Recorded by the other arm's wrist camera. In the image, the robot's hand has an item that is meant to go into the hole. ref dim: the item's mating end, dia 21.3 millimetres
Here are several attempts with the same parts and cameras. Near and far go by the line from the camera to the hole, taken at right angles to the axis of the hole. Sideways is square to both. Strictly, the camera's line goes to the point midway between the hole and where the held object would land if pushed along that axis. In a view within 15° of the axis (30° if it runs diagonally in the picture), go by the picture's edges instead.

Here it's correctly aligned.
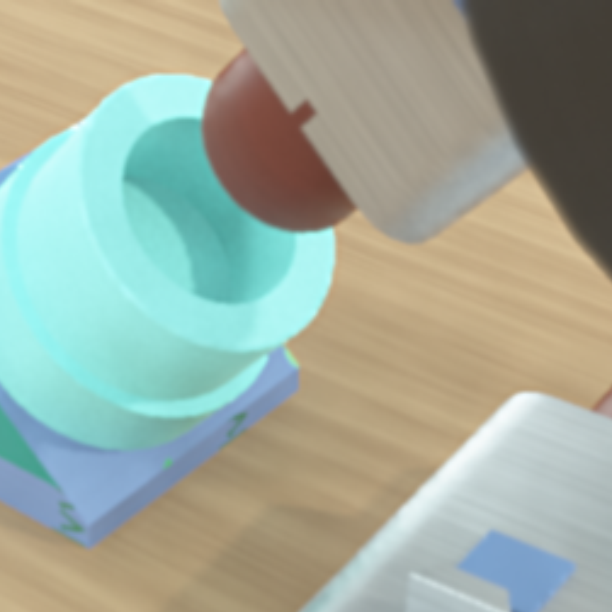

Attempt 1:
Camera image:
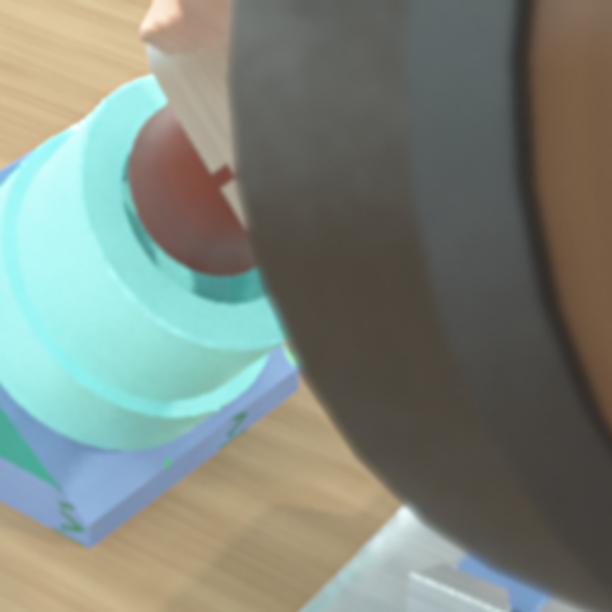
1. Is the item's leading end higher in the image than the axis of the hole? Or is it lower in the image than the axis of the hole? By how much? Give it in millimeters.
2.2 mm higher
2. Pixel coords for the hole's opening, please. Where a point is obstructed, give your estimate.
[211, 209]
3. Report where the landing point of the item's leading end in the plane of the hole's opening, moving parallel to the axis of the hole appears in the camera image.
[193, 200]
